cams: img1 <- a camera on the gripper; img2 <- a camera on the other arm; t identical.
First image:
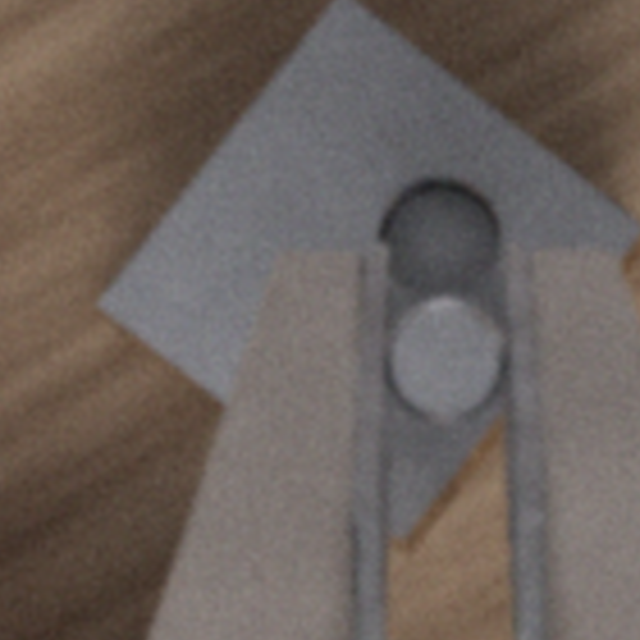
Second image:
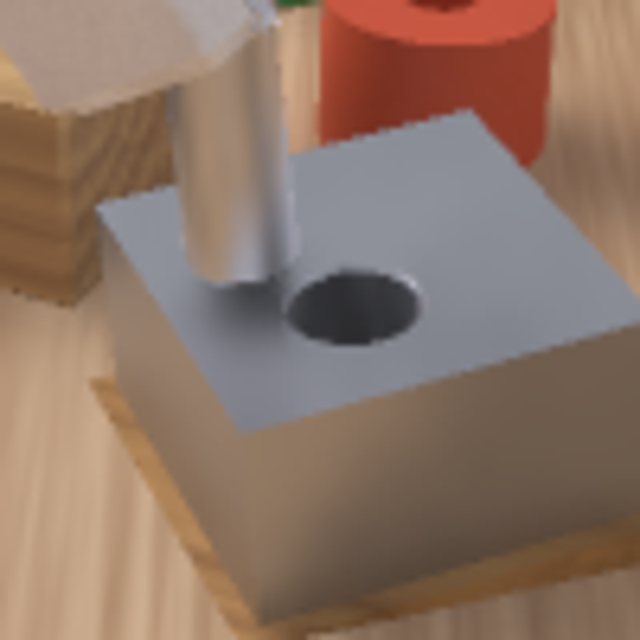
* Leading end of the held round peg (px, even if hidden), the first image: [452, 344]
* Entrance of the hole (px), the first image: [440, 238]
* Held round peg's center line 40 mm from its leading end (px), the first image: [445, 361]
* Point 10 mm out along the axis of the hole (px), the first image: [440, 232]
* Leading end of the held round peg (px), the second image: [242, 260]
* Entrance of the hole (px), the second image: [354, 304]
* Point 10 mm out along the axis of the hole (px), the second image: [346, 193]
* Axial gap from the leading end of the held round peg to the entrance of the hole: 2.0 mm
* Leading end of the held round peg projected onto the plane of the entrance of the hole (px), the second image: [244, 282]
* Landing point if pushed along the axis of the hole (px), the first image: [452, 344]
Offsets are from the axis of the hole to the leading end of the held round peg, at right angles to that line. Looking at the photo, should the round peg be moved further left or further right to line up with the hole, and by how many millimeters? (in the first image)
Further left, 1.0 mm
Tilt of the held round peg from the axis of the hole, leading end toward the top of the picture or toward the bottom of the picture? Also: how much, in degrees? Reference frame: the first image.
Up, 2°
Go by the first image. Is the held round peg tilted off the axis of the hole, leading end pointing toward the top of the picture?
Yes
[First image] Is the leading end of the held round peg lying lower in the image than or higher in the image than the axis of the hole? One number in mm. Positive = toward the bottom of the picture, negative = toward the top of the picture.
9.2
